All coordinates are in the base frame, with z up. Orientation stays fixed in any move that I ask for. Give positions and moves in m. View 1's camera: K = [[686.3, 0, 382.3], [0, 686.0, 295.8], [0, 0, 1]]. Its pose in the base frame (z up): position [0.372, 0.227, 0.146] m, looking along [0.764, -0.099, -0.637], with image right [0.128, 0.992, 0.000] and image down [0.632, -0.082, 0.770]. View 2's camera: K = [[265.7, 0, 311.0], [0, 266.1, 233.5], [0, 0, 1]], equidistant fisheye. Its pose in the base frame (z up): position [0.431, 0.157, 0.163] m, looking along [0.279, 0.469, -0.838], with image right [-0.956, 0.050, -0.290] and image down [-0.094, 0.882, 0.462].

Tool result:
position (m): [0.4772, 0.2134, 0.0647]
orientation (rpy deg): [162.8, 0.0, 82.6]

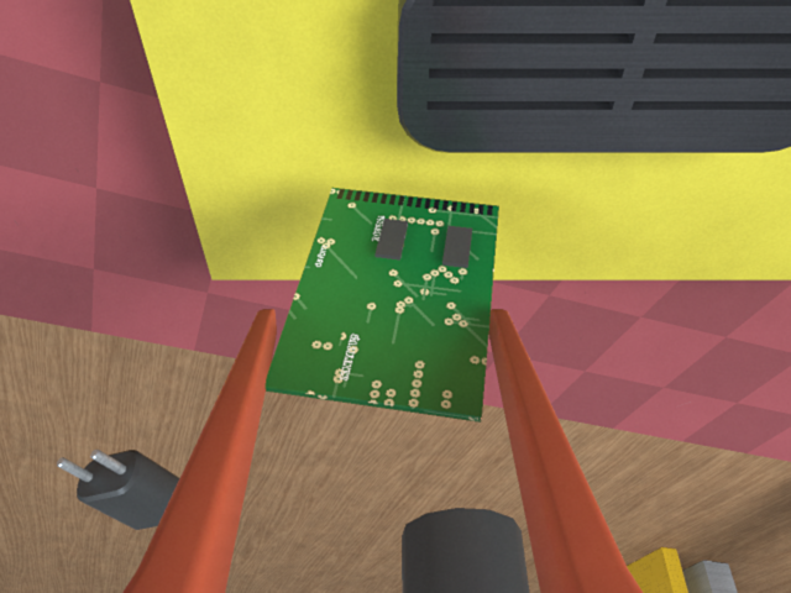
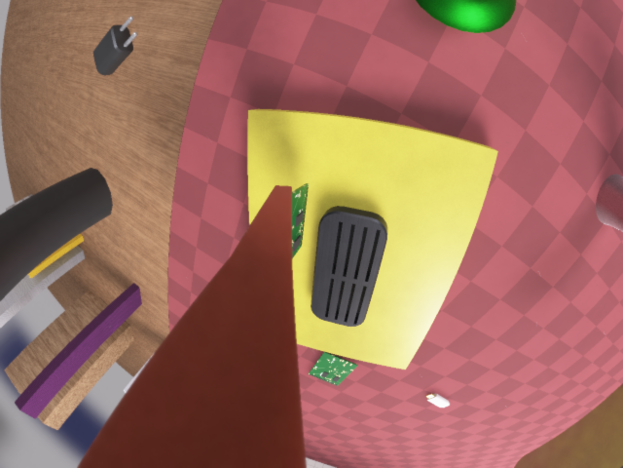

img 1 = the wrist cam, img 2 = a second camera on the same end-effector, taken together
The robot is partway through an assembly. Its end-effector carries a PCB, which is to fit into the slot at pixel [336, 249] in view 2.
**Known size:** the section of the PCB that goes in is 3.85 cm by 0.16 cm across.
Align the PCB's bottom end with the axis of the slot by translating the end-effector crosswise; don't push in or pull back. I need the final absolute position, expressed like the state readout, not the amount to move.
[0.4587, 0.2375, 0.0647]
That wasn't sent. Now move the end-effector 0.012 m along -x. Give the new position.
[0.4652, 0.2134, 0.0647]
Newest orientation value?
[162.8, 0.0, 82.6]
